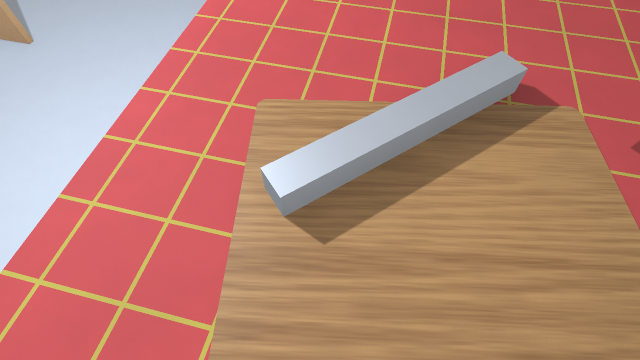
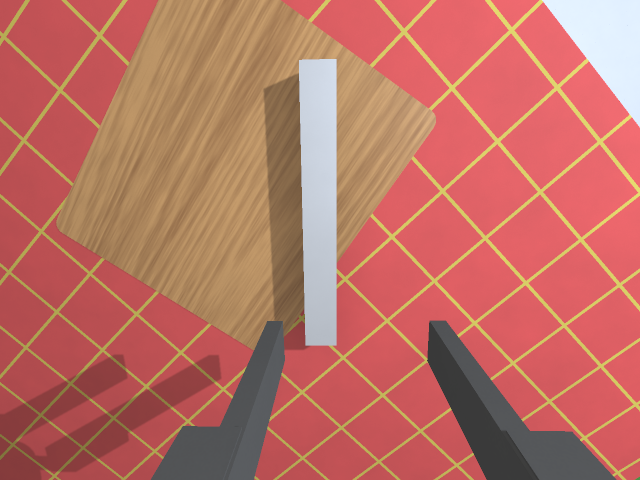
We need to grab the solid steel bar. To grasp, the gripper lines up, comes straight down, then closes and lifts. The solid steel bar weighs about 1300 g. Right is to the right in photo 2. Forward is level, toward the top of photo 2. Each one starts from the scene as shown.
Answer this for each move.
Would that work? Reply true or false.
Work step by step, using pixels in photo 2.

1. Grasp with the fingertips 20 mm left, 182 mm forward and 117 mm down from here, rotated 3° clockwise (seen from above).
Open fingertips: [276, 45] and [373, 46]
Their height above the table: 10 mm
Way in: clear.
Between the pads: nothing. They close 2 mm to the side of it.
Answer: false

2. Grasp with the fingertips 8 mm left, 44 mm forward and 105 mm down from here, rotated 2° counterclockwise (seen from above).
Open fingertips: [293, 227] and [384, 222]
Their height above the table: 23 mm
Way in: clear.
The fingers overlap it by 3 mm from their tips.
Width at the pads: 28 mm
Once gripped, the pads press on it head-on.
Weight: about 1300 g
Center of mass: [320, 214], 8 mm horizontally from the middle of where it's gripped
The pads can hold that.
Answer: true
